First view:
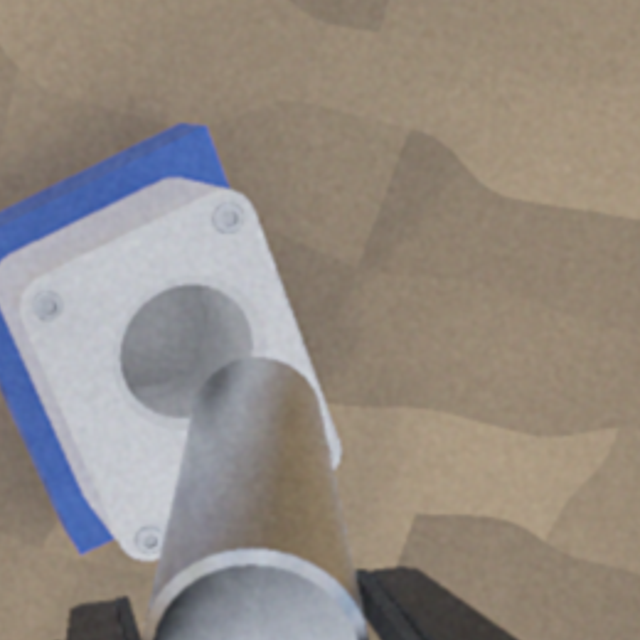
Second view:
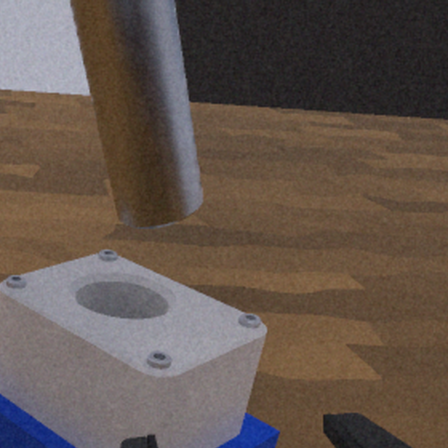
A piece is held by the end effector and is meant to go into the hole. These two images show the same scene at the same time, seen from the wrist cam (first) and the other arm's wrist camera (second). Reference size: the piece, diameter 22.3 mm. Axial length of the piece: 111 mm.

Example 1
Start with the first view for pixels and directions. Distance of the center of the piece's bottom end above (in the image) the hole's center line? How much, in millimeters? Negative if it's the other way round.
-6.2

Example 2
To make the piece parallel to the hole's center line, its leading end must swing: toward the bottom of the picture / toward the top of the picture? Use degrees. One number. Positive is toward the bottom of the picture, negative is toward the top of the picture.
-1

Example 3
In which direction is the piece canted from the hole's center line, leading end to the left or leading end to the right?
Right
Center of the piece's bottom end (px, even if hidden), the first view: (255, 417)
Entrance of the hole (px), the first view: (189, 354)
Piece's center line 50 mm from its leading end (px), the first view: (255, 494)
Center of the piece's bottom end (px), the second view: (160, 210)
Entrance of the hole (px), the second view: (122, 294)
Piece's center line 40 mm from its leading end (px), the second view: (130, 50)
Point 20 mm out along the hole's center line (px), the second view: (132, 226)
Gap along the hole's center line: 26.6 mm
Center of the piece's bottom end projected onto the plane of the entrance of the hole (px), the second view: (145, 302)
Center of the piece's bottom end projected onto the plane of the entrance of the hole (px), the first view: (208, 384)

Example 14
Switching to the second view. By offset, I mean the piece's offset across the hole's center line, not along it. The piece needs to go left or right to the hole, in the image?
Left

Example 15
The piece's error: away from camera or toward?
Toward the camera.
